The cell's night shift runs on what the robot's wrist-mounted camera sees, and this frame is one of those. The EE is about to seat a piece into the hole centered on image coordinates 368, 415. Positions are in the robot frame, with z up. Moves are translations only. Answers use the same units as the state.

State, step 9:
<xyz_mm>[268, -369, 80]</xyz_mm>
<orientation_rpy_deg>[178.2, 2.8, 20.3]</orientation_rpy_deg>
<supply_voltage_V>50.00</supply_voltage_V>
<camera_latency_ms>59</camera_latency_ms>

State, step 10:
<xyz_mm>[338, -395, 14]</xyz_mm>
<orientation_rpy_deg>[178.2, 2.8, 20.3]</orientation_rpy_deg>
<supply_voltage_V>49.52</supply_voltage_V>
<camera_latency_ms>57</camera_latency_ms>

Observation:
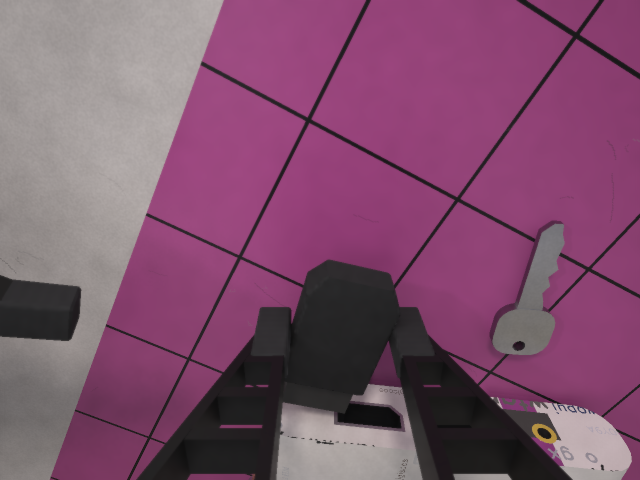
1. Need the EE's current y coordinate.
-395 mm

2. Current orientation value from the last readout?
[178.2, 2.8, 20.3]
